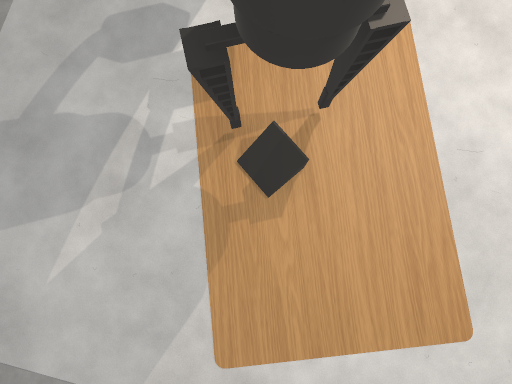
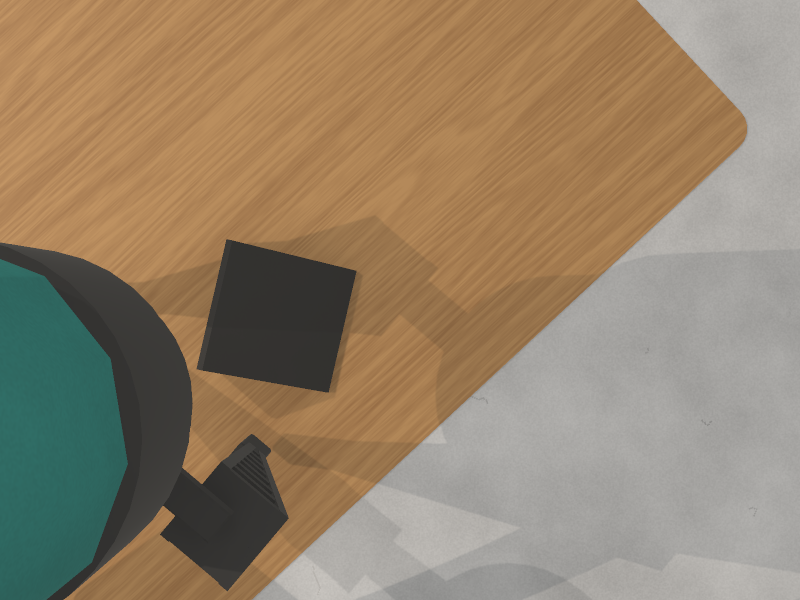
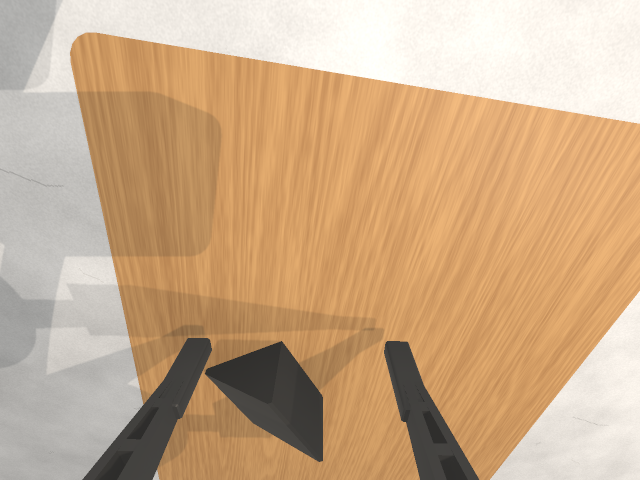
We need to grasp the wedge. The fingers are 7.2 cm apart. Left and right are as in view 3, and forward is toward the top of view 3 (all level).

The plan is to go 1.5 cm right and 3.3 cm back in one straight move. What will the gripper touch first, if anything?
The wedge
